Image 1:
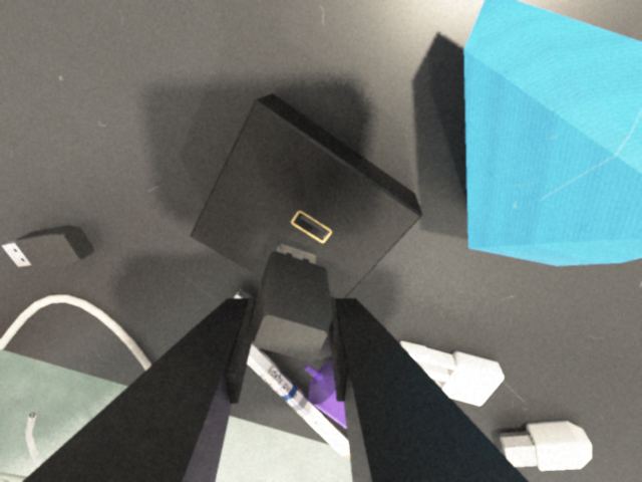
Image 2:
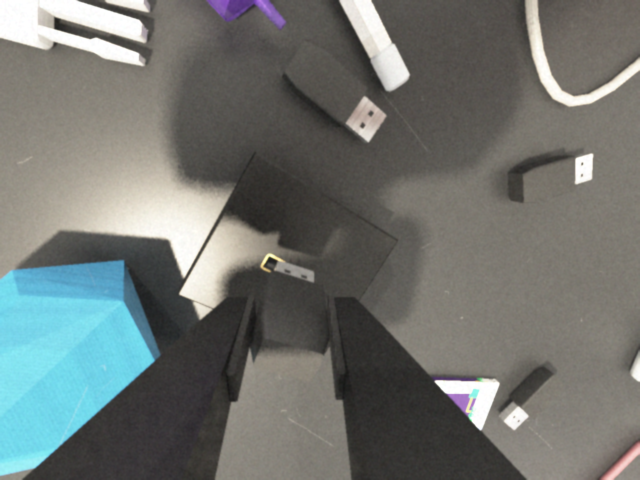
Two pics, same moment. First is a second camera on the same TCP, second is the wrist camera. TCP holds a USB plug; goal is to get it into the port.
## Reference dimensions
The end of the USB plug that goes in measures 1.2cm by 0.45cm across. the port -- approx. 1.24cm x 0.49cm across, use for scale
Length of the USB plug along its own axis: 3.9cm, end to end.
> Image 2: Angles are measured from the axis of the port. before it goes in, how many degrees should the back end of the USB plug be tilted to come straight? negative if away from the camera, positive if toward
+4°
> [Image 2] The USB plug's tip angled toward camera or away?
toward
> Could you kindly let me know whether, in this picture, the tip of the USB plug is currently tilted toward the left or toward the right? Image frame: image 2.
The tip is tilted toward the right.
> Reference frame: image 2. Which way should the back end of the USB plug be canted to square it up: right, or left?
It should be canted right.
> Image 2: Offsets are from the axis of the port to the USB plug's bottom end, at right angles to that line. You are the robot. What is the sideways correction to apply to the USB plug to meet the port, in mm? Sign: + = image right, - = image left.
-3.9 mm
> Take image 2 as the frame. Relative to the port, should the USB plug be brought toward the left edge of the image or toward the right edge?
It should be brought toward the left edge.
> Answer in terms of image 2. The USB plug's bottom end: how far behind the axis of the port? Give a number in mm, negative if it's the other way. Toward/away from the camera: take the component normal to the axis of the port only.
-2.7
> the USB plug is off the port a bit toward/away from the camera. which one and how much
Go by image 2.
toward, 2.7 mm
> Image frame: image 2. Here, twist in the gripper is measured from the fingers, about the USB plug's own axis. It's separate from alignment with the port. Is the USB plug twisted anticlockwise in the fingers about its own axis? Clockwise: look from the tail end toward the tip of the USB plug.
no
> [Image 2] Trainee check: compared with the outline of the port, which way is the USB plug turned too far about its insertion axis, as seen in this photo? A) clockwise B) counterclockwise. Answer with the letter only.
B
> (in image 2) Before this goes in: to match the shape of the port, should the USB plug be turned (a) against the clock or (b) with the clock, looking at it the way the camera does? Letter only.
b
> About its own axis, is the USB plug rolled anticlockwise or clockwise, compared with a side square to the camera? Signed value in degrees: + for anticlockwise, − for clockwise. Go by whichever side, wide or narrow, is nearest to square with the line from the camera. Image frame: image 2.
-17
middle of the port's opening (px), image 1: (311, 227)
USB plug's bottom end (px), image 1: (295, 255)
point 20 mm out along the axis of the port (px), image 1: (300, 258)
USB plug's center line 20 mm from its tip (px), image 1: (293, 289)
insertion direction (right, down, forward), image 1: [0.13, -0.49, 0.86]
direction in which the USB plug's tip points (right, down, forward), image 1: [-0.05, -0.39, 0.92]
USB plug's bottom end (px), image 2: (293, 271)
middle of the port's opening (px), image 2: (280, 268)
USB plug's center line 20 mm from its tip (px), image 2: (291, 307)
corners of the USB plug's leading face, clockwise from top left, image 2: (278, 259), (314, 271), (309, 282), (273, 271)
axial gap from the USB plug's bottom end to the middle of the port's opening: 12.8 mm
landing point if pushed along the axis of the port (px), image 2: (288, 258)
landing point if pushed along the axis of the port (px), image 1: (302, 235)
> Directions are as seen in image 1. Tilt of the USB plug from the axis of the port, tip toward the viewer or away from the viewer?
away
